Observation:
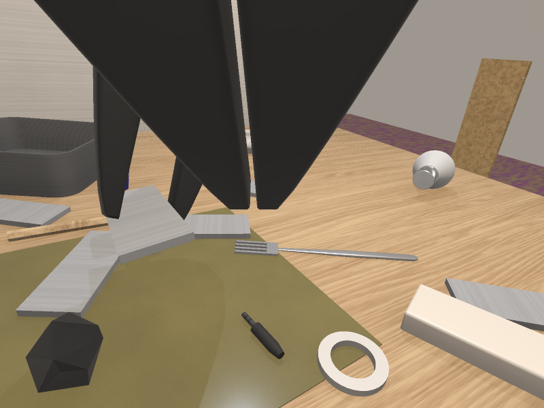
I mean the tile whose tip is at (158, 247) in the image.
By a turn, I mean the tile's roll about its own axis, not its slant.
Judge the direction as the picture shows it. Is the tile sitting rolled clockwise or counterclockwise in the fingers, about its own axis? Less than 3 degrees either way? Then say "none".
counterclockwise
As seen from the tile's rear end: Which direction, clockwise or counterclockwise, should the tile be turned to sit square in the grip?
counterclockwise
